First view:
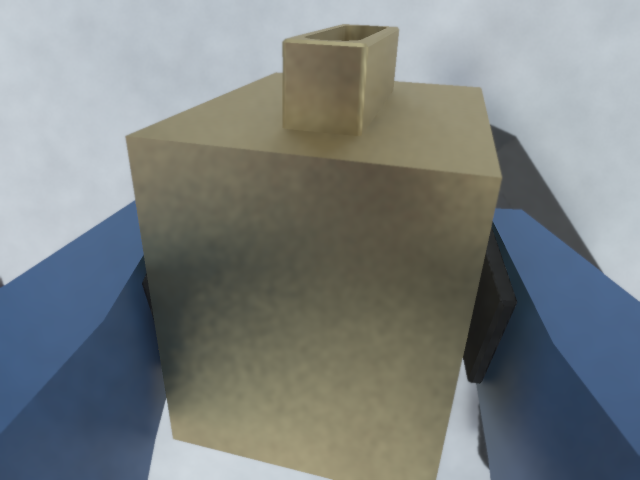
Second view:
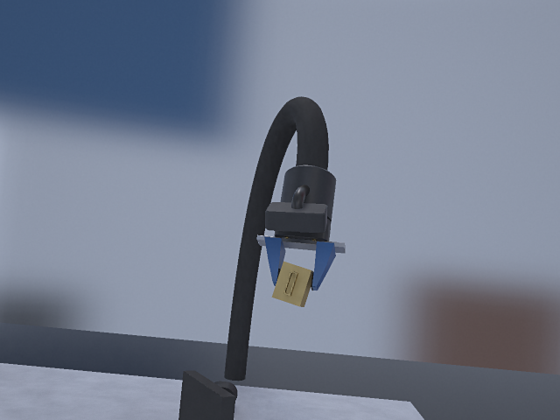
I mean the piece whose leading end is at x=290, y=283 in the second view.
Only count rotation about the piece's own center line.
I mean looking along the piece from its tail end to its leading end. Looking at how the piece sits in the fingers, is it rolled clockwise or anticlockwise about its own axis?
anticlockwise

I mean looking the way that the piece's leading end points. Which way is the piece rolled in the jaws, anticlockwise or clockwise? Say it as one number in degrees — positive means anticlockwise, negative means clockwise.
12.2

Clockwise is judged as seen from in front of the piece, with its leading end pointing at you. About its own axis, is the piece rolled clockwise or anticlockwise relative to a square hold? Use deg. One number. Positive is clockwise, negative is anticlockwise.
12.2

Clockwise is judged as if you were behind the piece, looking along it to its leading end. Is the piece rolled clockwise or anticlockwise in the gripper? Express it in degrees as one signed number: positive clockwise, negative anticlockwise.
-12.2
